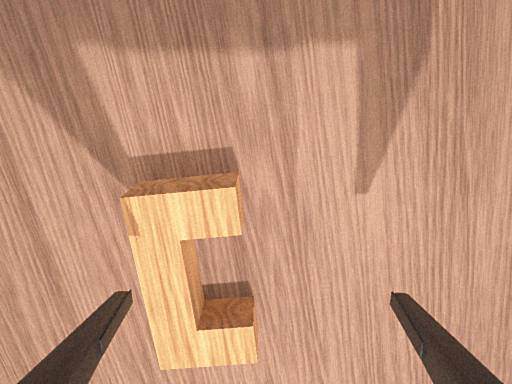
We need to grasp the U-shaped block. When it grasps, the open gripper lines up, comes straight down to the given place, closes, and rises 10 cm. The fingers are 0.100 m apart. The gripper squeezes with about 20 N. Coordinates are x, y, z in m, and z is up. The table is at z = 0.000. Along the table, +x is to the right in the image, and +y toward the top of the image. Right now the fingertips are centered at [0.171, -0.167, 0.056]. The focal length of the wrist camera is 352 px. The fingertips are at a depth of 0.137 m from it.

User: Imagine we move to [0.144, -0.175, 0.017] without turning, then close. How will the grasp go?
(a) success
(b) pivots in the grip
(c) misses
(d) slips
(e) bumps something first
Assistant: a
